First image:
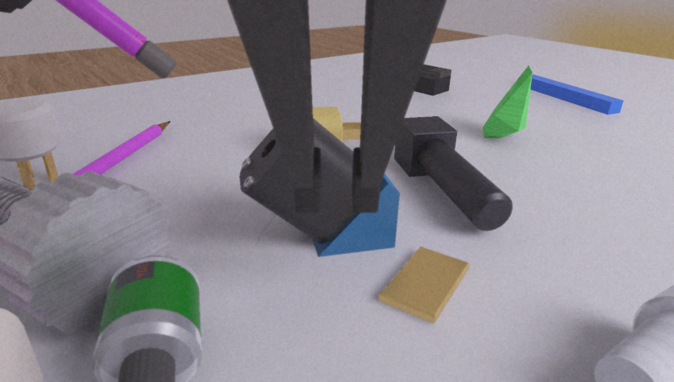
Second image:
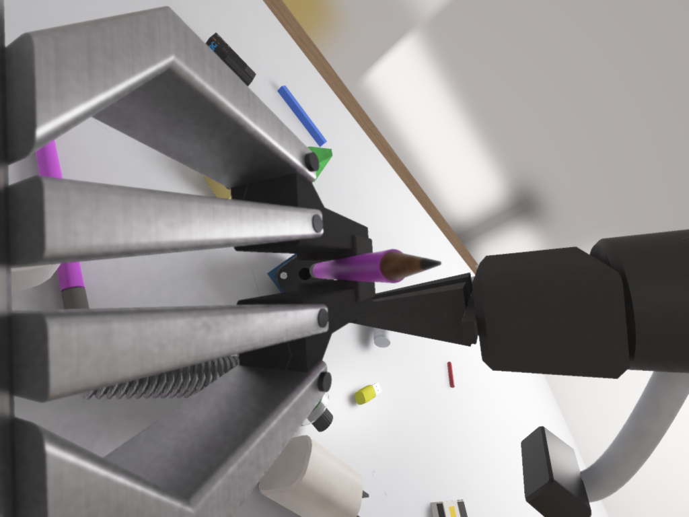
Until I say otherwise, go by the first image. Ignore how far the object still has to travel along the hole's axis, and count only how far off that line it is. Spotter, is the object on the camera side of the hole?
No

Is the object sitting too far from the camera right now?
Yes

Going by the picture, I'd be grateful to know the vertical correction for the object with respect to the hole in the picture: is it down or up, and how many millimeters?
Down, 1.2 mm

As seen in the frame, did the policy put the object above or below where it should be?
Above
